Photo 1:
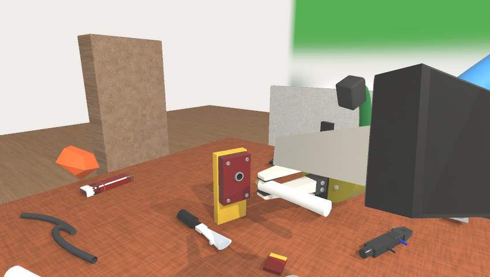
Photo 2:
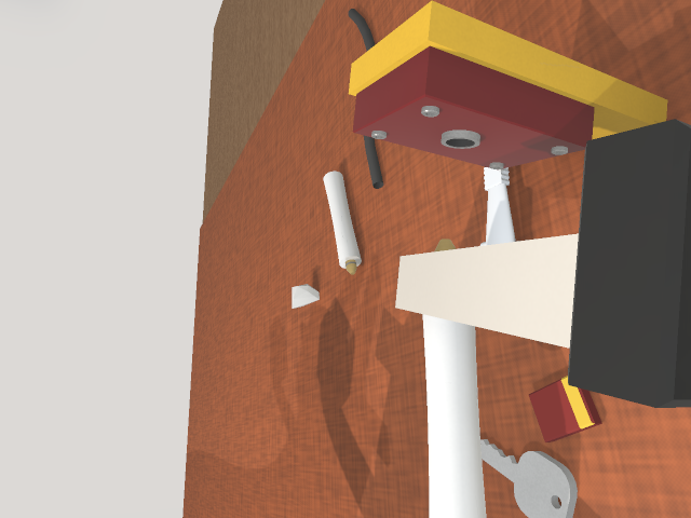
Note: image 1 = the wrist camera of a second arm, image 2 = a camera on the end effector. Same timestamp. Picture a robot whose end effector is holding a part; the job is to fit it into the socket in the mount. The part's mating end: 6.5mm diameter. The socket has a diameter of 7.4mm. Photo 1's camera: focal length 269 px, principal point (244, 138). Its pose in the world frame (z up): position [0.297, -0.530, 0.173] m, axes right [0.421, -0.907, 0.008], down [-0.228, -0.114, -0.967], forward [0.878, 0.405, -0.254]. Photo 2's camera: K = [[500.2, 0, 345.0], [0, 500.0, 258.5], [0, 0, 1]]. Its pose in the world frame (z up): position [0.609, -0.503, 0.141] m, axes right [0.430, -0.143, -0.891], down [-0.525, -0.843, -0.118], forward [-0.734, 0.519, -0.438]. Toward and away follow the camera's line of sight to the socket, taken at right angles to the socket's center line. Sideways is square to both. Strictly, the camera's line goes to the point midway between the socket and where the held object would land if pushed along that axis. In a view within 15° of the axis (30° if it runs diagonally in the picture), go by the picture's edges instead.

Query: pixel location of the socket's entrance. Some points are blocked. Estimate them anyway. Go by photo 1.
(239, 176)
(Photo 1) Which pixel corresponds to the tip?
(256, 181)
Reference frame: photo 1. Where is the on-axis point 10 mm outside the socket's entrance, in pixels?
(244, 179)
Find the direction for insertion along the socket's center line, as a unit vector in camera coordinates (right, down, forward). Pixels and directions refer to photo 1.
[-0.55, -0.22, 0.80]
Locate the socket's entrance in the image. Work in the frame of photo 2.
(460, 143)
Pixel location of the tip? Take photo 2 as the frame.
(445, 240)
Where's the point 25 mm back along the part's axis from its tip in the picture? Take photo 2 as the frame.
(449, 338)
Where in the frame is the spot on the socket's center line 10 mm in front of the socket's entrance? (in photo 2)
(456, 179)
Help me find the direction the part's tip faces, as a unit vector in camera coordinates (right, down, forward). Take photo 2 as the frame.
[0.01, -0.97, 0.25]
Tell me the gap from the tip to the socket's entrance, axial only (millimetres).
27 mm
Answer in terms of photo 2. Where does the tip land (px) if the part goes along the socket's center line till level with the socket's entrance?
(454, 137)
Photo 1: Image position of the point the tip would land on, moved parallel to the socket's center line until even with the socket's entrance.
(241, 172)
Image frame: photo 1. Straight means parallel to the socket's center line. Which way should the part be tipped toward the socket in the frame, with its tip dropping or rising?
rising
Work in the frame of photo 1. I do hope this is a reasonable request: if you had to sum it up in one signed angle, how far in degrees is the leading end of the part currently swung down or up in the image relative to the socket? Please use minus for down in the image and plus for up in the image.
-8°
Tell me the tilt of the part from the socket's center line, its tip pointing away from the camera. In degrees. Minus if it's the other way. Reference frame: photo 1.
-10
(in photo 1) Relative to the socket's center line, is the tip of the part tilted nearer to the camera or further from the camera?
nearer
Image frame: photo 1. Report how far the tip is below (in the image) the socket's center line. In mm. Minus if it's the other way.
-5
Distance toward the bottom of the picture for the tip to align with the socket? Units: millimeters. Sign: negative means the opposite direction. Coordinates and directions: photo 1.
5
